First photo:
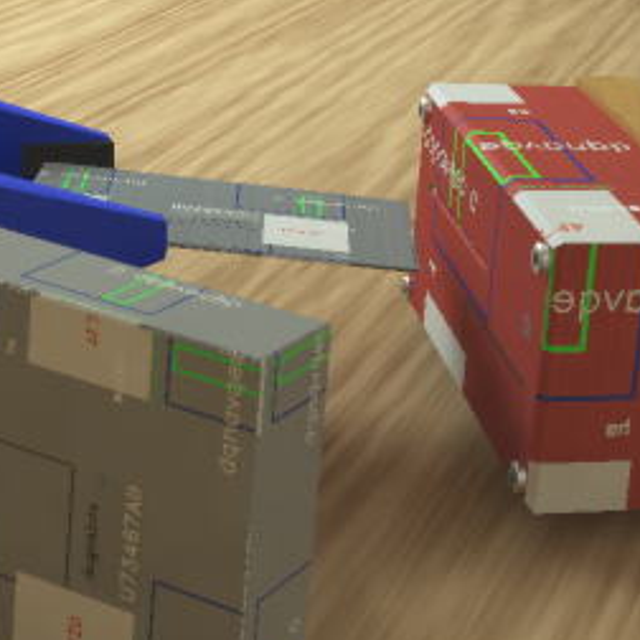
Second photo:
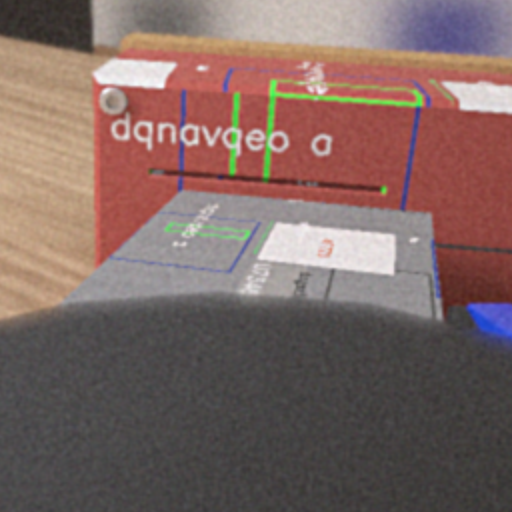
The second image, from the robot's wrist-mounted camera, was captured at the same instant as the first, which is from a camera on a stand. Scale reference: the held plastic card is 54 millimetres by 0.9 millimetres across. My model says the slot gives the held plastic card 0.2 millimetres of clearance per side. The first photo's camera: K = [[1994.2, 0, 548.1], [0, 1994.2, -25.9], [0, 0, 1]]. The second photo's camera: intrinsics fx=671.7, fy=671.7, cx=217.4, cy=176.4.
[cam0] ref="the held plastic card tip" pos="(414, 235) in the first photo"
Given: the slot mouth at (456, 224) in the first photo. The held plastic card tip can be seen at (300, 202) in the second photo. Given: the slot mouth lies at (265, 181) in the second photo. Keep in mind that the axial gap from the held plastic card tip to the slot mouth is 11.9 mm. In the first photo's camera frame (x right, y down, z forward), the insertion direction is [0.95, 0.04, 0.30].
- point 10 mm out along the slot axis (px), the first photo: (414, 224)
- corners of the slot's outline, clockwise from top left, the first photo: (431, 185), (485, 261), (484, 267), (431, 190)
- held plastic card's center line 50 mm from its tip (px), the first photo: (192, 211)
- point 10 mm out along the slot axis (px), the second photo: (264, 197)
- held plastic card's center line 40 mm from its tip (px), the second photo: (265, 277)
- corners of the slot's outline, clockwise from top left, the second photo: (155, 170), (378, 188), (377, 193), (155, 175)
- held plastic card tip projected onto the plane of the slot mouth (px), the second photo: (299, 184)
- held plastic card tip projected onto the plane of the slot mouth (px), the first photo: (464, 235)
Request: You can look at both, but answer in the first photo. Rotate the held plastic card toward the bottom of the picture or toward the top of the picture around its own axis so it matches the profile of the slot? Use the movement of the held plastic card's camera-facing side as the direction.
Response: down
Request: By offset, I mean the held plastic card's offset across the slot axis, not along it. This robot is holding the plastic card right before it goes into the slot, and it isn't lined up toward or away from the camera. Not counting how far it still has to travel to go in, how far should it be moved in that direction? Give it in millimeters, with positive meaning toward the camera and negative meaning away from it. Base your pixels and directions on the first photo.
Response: -7 mm
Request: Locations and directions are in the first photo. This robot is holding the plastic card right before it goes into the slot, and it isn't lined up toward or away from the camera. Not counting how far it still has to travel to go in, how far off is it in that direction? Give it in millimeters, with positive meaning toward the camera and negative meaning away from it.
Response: +7 mm
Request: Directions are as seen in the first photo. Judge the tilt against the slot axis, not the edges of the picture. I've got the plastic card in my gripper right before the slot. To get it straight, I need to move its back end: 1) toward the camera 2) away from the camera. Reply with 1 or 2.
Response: 1
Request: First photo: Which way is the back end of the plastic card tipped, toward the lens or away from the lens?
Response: Away from the lens
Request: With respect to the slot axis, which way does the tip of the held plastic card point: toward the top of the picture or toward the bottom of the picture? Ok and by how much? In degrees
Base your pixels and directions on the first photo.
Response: down, 6°
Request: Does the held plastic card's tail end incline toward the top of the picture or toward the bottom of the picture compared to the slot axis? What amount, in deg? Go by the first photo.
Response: up, 6°
